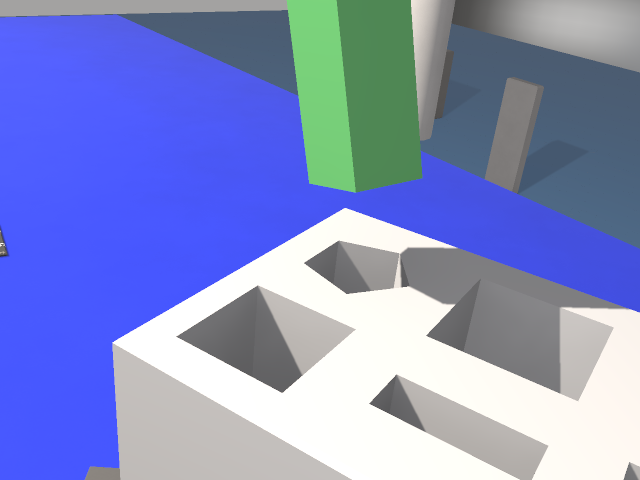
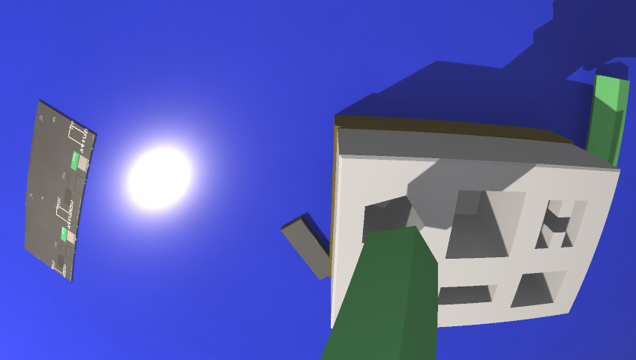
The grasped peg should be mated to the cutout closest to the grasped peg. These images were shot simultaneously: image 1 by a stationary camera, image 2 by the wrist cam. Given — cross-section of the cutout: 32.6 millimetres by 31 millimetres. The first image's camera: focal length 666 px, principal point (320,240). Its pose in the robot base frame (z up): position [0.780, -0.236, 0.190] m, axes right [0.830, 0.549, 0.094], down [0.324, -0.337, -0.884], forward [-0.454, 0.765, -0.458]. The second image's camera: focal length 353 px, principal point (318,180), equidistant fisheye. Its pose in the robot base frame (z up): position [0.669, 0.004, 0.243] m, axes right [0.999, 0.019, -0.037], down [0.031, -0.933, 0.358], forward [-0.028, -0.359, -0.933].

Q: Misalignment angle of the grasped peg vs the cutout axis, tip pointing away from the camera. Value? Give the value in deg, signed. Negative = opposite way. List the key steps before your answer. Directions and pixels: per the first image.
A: If it were straight, the grasped peg would be seen about 69° from end-on
It's seen about 76° from end-on
Its tail end leans 76 - 69 = 7° away from the camera, so its tip points towards the camera
=> -7
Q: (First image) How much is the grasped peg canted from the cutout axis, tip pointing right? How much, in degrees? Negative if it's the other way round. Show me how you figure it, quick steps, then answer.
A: Tip at (368,176)
30 mm back along its center line: (358,68)
If it were straight, that would be at (382,71)
The difference has a component of 24.7 px left
At about 3.73 px/mm, that's 24.7 / 3.73 = 6.6 mm
Its tail end leans asin(6.6 / 30) = 13° that way, so its tip points right
=> 13
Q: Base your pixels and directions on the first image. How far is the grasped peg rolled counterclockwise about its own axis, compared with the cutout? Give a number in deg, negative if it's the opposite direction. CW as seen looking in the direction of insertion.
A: 1
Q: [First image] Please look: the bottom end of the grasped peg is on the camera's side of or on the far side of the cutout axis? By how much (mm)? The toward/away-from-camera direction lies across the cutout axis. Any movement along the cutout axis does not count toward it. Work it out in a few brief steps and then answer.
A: The first image: tip at (368,176), cutout at (359,266)
The second image: tip at (398,258), cutout at (391,225)
Let g be the gap along the axis, d the offset away from the first image's camera, and s the offset to the right in the first image
s ≈ -1.2 mm
In the first image it looks 25.9 mm out along the axis: 0.87 g + 0.49 d = 25.9
In the second image it looks 13.9 mm out along the axis: 0.5 g - 0.86 d - 0.08 s = 13.9
Solving: g = 29.2 mm, d = 0.9 mm
=> Far side, 0.9 mm
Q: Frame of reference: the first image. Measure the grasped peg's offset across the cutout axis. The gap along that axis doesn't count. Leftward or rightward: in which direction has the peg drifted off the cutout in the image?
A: Leftward
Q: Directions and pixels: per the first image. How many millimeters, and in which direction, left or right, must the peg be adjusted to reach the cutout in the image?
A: 1.2 mm, right
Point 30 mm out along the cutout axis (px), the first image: (372,175)
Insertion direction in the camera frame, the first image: [-0.09, 0.88, 0.46]
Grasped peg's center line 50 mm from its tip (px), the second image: (381,343)
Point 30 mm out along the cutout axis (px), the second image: (401,259)
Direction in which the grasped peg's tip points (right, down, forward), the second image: [0.29, -0.33, 0.90]
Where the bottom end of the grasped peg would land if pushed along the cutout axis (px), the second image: (388,225)
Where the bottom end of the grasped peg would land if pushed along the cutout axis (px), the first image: (355,264)
